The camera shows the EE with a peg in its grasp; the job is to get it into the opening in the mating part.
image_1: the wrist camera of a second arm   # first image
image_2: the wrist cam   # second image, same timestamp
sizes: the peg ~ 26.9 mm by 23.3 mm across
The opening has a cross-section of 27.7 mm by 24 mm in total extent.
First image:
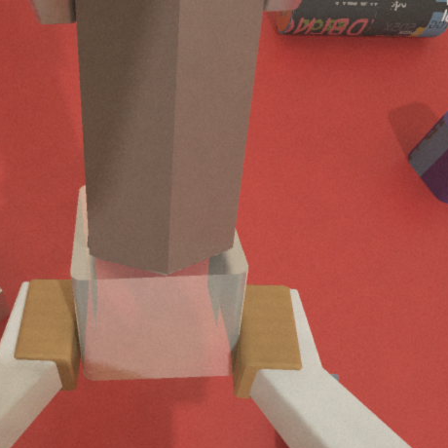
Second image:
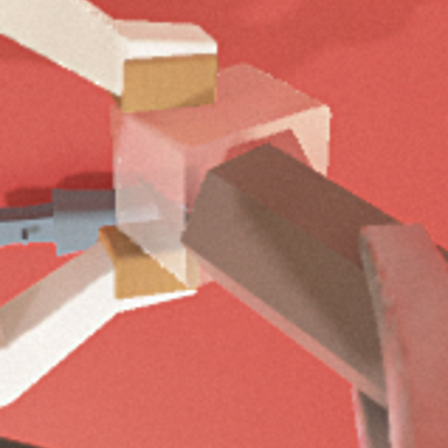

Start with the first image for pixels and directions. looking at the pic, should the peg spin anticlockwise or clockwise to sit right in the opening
clockwise

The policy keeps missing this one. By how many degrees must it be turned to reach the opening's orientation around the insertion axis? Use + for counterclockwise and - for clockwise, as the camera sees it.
-4°

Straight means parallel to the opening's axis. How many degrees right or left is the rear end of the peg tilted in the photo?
2° right.

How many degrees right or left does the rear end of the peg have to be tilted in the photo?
2° left.

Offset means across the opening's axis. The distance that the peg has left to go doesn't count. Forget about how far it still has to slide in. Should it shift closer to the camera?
No

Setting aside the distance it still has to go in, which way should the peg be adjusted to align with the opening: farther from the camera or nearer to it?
Farther

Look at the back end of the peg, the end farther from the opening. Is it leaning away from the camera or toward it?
Away
